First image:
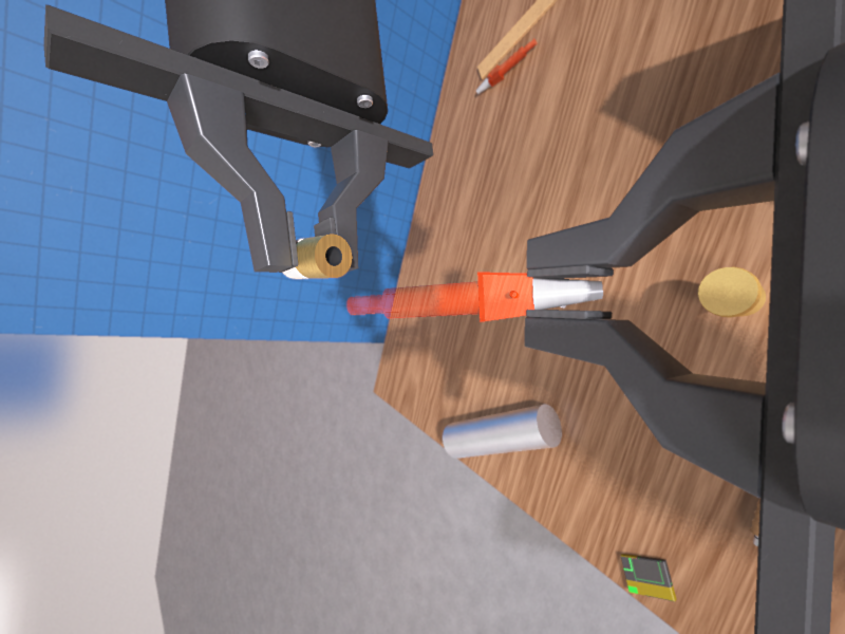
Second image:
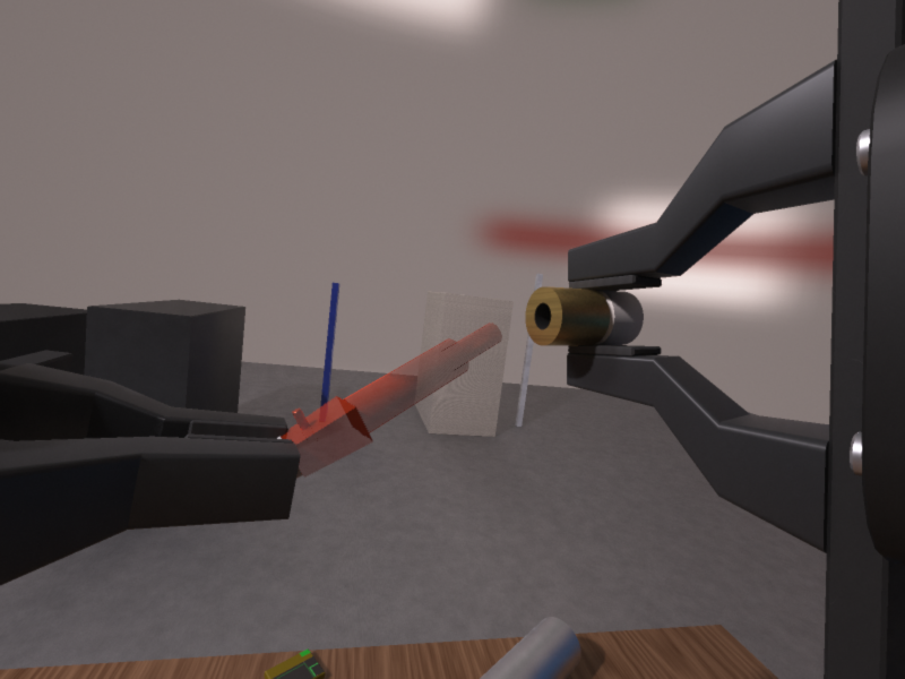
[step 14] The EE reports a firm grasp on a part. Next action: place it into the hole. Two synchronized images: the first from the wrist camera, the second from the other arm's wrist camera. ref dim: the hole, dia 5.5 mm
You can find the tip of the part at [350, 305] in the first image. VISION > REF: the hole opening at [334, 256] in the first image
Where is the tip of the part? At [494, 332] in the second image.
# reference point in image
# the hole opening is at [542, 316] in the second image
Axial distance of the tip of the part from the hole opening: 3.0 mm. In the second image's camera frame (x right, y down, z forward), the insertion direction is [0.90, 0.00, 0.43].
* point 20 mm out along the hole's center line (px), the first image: [377, 252]
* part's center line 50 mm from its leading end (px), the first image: [528, 294]
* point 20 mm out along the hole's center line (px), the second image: [457, 314]
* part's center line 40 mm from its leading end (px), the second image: [346, 422]
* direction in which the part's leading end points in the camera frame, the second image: [0.77, -0.45, 0.44]
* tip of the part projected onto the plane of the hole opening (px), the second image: [505, 332]
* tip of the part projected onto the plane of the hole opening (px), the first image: [345, 305]
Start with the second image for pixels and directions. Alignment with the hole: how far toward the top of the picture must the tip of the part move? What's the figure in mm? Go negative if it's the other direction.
3.7
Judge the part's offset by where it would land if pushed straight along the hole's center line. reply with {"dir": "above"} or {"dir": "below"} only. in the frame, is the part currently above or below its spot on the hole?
{"dir": "below"}
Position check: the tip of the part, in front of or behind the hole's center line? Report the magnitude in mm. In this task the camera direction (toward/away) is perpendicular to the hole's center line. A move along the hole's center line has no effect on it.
behind, 14.2 mm
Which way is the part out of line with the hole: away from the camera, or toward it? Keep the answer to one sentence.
It is out of line away from the camera.
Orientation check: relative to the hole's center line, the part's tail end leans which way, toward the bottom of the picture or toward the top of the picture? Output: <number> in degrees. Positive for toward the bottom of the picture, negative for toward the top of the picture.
26
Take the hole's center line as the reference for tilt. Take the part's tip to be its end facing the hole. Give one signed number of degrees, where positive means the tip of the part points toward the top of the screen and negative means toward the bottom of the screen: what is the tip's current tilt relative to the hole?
26
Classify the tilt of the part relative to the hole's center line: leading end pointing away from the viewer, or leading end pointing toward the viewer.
away
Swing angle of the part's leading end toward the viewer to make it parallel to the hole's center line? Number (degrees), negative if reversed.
5
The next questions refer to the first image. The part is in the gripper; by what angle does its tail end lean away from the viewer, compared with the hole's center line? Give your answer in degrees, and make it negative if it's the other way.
27
